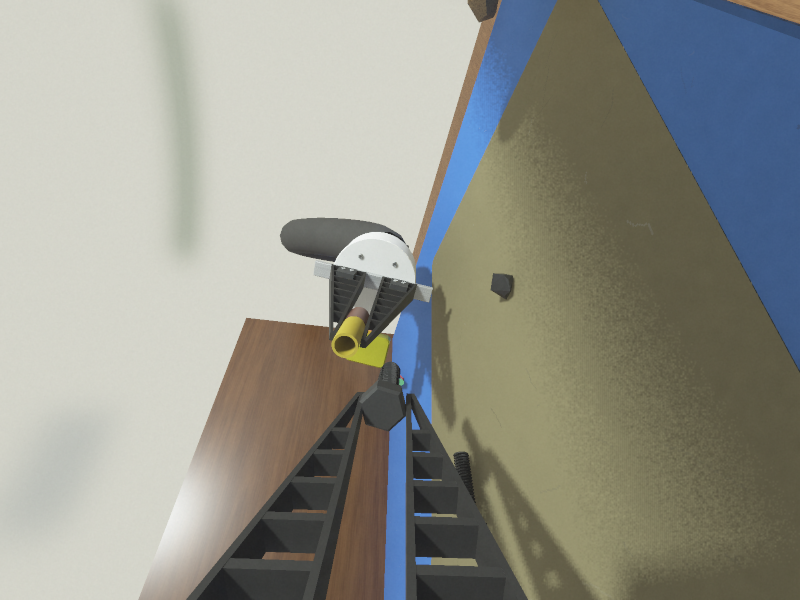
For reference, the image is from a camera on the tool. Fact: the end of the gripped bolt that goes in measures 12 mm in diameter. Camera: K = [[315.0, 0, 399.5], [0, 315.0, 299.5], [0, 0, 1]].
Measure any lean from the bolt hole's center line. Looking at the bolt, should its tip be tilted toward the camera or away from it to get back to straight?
toward
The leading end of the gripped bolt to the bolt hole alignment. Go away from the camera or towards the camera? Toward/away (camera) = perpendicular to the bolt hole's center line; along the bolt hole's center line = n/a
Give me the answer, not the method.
towards
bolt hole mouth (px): [344, 345]
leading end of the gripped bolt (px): [390, 370]
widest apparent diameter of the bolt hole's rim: 21 px
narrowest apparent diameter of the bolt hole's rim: 19 px
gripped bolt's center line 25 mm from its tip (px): [387, 385]
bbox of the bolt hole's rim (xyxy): [334, 335, 355, 355]
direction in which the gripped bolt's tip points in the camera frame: [0.04, -0.09, 1.00]
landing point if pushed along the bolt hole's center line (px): [390, 369]
